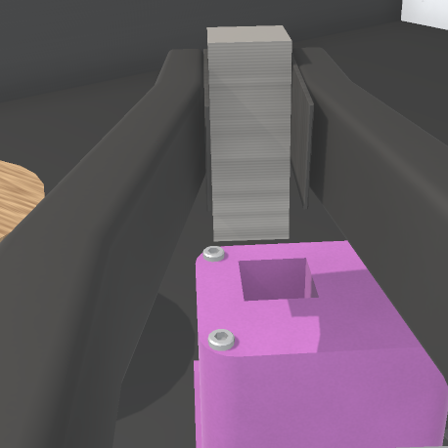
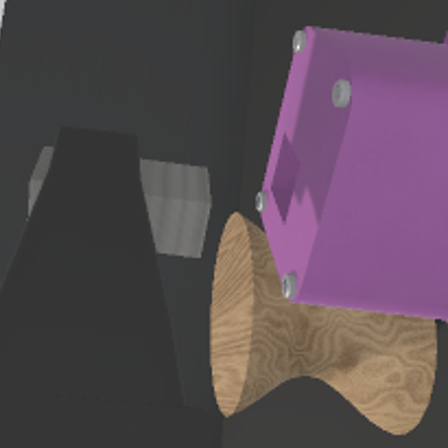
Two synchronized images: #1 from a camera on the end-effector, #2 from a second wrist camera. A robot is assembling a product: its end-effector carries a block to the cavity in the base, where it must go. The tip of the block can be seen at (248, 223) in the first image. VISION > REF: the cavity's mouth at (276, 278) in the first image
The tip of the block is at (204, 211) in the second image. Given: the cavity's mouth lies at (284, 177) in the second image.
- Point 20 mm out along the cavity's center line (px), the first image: (278, 214)
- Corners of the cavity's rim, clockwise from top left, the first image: (238, 260), (306, 257), (319, 297), (244, 301)
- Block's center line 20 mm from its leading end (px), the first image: (248, 148)
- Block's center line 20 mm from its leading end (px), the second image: (133, 202)
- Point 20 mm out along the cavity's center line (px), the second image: (216, 169)
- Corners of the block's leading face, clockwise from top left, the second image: (207, 167), (211, 203), (200, 258), (197, 219)
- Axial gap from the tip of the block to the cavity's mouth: 23.0 mm
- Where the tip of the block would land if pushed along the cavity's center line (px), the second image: (285, 221)
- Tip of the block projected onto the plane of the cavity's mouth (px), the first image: (248, 299)
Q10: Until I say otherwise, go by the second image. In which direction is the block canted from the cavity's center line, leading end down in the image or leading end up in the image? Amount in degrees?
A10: 0.7° down
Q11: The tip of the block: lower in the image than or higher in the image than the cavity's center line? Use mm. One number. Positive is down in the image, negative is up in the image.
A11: 12.3
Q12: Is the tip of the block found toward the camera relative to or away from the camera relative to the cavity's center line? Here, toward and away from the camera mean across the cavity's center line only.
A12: Toward
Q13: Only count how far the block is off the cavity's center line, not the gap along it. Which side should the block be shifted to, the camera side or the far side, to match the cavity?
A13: The far side, 3.8 mm.
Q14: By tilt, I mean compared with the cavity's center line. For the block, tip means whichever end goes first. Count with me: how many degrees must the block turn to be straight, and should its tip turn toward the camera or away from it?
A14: 1.9 degrees, away from the camera.
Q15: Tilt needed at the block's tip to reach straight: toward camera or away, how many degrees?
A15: Away, 1.9°
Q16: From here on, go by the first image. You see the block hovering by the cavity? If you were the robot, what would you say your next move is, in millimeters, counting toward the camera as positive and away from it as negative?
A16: -10.5 mm
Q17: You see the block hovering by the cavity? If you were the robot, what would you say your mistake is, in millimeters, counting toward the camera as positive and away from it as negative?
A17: +10.5 mm
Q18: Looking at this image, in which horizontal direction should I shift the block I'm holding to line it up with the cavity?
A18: To the right.
